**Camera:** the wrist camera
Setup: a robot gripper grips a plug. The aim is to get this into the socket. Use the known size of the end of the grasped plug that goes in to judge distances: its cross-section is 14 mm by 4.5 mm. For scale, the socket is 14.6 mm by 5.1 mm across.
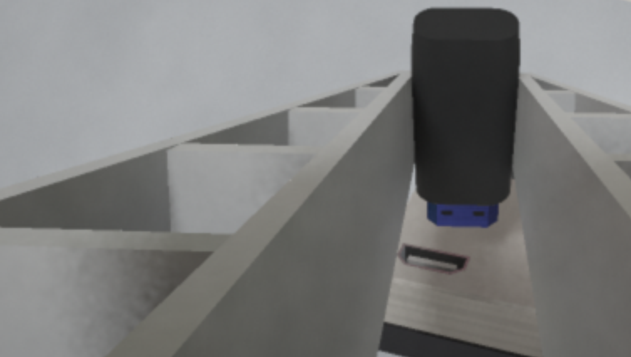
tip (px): (462, 218)
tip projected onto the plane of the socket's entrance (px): (463, 285)
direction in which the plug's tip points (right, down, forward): [0.01, 0.80, 0.59]
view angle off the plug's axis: 41.1°
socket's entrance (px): (431, 259)
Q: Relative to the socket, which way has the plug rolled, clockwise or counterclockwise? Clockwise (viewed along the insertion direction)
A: counterclockwise
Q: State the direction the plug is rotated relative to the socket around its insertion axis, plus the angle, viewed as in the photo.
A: counterclockwise, 15.4°
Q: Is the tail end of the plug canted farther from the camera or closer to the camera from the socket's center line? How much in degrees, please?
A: closer, 8.9°
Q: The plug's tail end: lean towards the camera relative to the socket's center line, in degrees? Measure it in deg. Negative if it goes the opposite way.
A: 8.9
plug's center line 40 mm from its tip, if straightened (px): (458, 36)
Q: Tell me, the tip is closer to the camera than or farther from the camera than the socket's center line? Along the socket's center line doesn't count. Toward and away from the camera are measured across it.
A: closer
